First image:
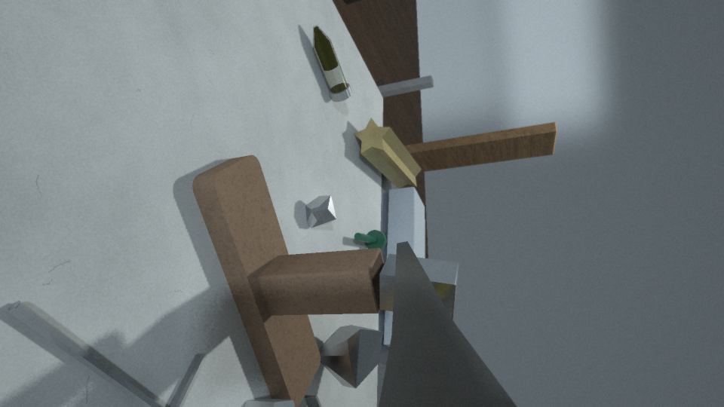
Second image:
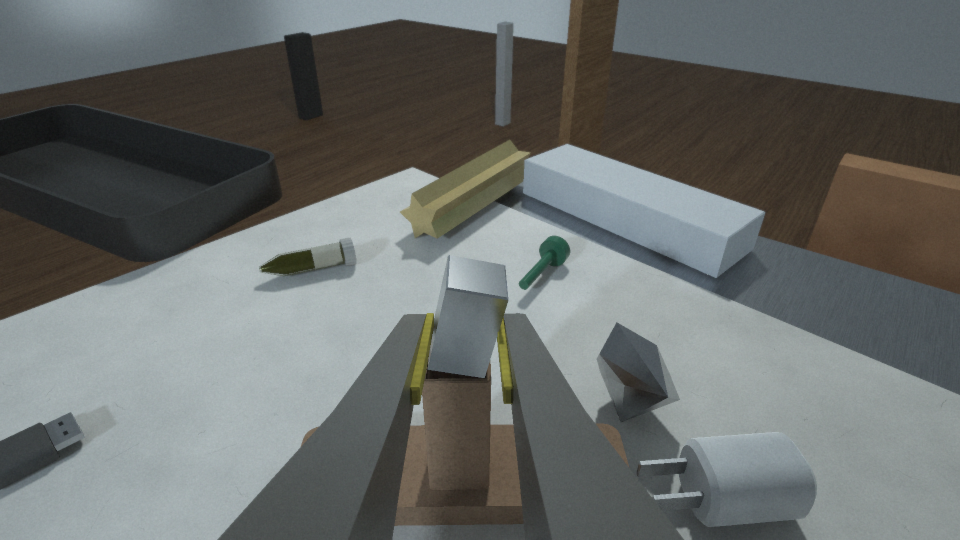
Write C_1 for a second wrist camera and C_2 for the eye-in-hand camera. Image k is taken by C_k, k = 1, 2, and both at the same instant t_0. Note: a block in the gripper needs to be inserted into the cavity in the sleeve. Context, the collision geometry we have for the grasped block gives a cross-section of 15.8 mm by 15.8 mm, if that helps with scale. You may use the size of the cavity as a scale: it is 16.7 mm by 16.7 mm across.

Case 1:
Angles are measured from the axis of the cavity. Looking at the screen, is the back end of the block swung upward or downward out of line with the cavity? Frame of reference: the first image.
downward
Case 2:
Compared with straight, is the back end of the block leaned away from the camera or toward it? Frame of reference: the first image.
Away from the camera
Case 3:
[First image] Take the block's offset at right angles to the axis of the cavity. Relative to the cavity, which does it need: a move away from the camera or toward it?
away
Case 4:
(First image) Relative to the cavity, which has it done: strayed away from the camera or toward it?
toward
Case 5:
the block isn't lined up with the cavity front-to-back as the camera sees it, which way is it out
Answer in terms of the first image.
forward, toward the camera
